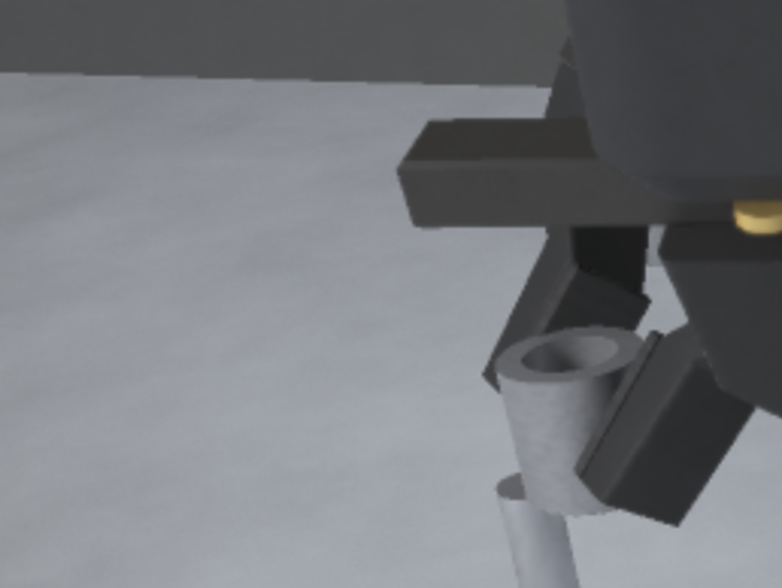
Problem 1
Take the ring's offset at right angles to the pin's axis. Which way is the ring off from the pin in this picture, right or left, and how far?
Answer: Right, 10 mm
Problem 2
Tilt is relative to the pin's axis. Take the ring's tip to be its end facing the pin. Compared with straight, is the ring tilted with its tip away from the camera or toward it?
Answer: It's tilted with its tip toward the camera.
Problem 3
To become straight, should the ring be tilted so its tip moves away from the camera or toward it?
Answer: It should be tilted so its tip moves away from the camera.
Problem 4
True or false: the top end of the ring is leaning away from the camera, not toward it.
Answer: True
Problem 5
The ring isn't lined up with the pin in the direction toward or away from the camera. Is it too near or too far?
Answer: Too near
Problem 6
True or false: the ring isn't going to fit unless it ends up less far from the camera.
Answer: False
